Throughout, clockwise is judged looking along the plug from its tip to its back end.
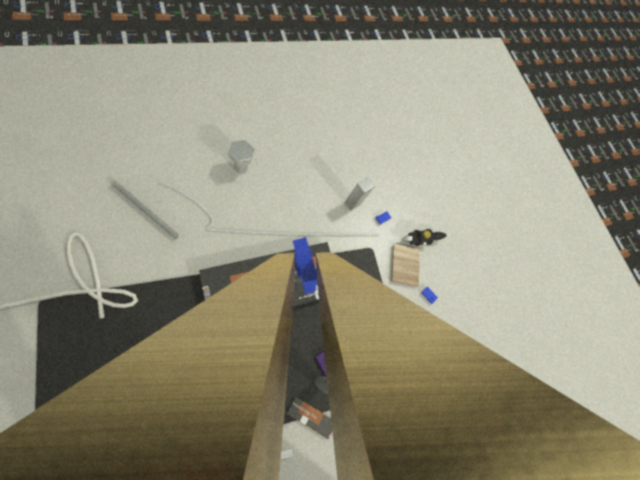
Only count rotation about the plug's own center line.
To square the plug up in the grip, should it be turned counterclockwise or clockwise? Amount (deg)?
counterclockwise, 15°

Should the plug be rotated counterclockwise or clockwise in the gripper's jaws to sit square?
counterclockwise
